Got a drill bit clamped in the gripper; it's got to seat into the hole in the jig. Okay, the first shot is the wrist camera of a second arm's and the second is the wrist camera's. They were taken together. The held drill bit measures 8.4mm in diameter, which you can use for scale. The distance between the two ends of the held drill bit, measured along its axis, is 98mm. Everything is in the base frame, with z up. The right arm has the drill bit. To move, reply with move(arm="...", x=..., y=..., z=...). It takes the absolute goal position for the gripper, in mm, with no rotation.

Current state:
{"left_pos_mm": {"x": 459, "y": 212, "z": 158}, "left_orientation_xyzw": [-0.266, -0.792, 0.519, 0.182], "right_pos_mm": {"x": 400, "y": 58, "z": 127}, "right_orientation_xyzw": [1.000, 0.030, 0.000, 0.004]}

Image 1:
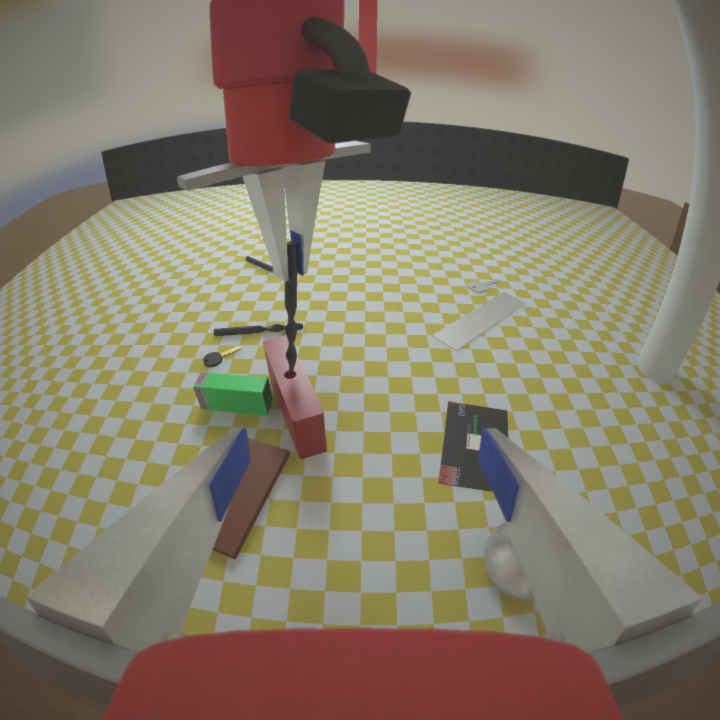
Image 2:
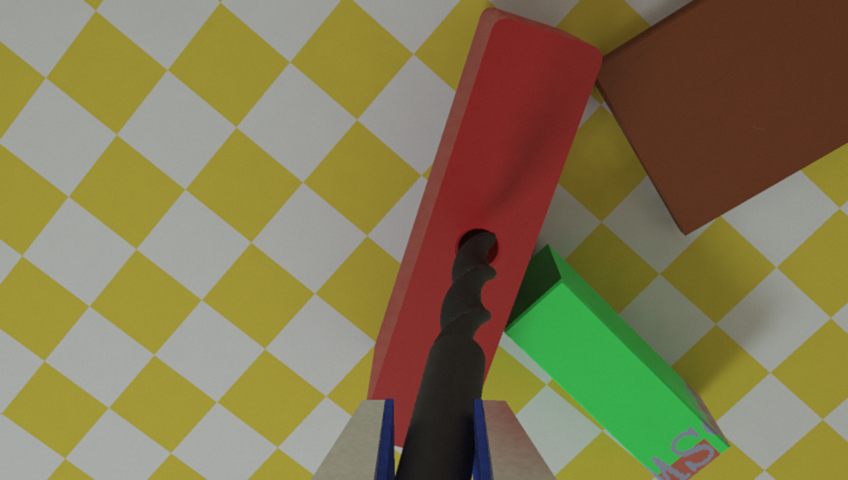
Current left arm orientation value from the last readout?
[-0.266, -0.792, 0.519, 0.182]
